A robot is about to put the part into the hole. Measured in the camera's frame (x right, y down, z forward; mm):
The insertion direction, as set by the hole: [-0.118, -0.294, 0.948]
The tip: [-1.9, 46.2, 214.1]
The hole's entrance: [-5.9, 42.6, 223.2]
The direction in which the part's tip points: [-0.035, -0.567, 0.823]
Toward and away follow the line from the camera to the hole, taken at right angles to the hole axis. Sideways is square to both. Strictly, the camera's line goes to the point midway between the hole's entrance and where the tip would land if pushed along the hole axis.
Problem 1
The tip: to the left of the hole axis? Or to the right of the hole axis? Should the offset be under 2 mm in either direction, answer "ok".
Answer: right
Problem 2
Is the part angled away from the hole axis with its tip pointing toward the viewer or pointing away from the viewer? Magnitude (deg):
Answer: toward, 16°
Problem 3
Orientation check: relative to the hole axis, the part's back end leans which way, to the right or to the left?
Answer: left
